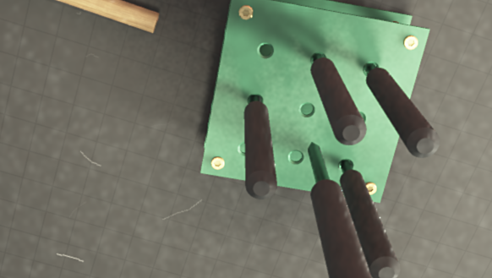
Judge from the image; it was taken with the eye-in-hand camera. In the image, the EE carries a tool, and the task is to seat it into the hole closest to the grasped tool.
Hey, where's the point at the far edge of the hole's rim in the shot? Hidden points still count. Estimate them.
x=308, y=115
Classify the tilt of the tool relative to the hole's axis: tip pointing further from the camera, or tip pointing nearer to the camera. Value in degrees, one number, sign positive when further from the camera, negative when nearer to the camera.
1
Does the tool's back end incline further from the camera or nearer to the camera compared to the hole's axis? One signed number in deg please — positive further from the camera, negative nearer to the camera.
-1
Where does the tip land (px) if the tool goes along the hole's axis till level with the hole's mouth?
x=302, y=109
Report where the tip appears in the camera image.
x=311, y=142
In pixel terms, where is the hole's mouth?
x=307, y=109
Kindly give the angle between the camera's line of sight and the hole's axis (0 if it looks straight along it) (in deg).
21
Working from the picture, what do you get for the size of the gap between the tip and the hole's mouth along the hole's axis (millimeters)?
30.3
